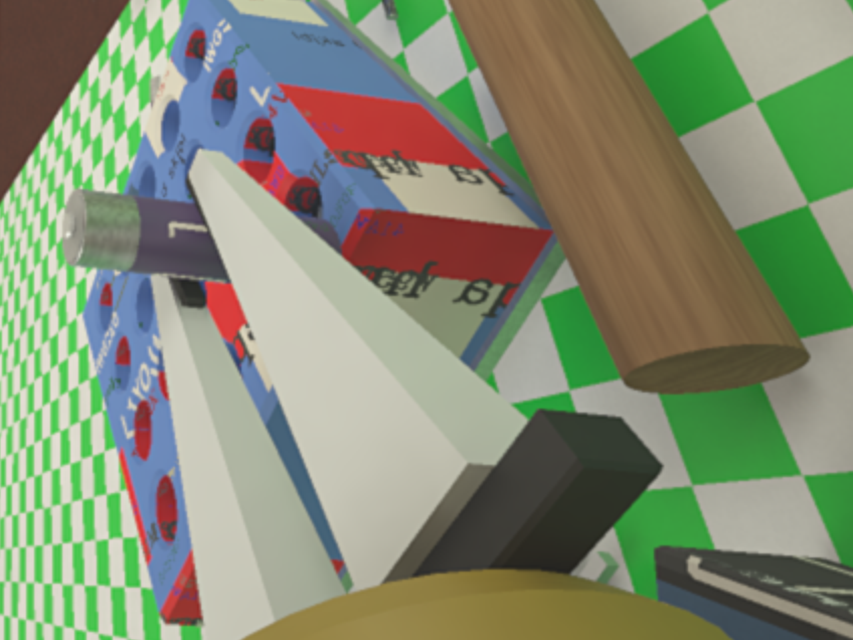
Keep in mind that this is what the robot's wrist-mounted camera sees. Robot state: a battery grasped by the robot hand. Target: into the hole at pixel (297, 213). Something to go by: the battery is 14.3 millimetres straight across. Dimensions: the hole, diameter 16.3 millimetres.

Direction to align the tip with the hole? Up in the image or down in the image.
Up
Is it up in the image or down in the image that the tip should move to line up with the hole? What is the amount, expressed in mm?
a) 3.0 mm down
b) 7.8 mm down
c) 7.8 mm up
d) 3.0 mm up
c
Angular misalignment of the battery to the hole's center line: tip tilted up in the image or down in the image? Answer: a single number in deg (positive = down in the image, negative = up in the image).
0
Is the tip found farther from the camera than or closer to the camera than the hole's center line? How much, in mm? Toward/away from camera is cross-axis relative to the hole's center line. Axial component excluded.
Closer, 15.0 mm
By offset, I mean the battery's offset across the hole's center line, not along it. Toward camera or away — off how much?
15.0 mm toward the camera.
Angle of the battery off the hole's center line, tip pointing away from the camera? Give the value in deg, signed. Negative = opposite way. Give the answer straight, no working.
0
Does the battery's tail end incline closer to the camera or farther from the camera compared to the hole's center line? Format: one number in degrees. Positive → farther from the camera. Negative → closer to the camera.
0
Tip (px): (321, 256)
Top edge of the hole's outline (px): (299, 175)
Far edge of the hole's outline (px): (277, 212)
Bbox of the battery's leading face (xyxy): [300, 218, 343, 294]
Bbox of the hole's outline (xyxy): [277, 175, 319, 252]
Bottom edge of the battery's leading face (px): (319, 293)
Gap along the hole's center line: 3.4 mm
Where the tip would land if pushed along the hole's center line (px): (337, 258)
